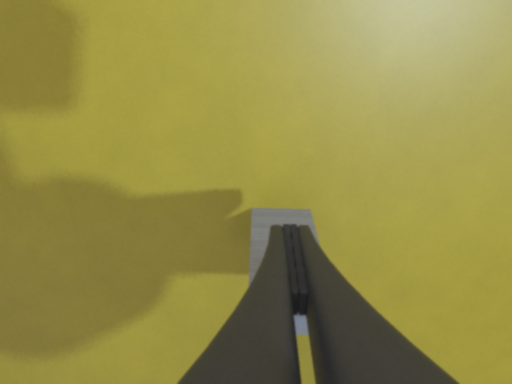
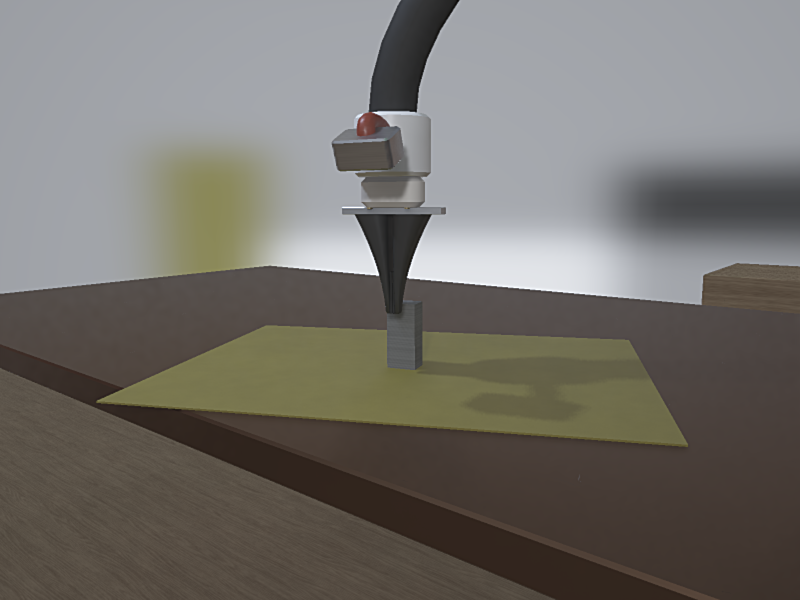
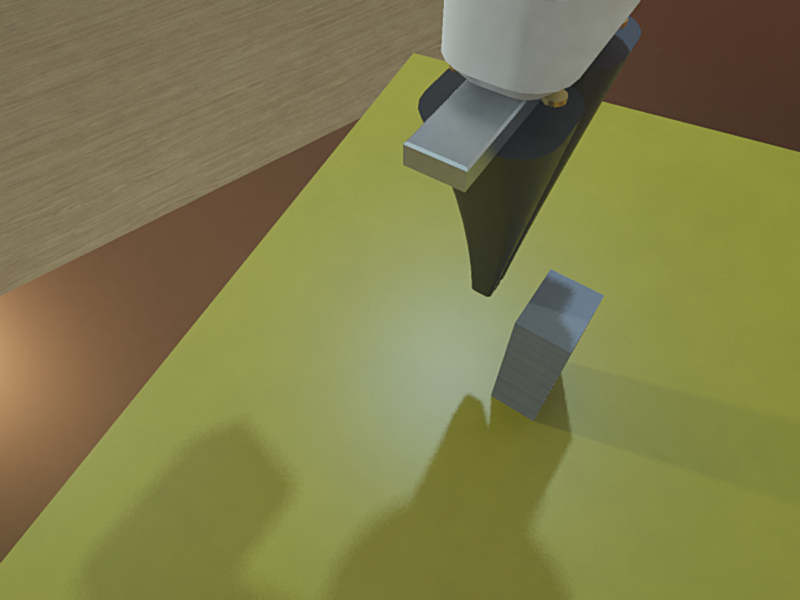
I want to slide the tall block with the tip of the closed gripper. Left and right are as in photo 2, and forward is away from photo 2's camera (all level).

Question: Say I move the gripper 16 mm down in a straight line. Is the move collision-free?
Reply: Yes
